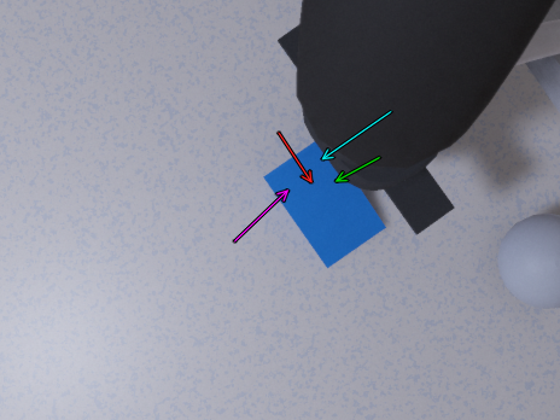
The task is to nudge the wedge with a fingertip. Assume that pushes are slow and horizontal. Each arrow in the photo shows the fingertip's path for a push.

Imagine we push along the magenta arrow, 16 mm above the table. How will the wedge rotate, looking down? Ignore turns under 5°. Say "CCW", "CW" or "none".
CW
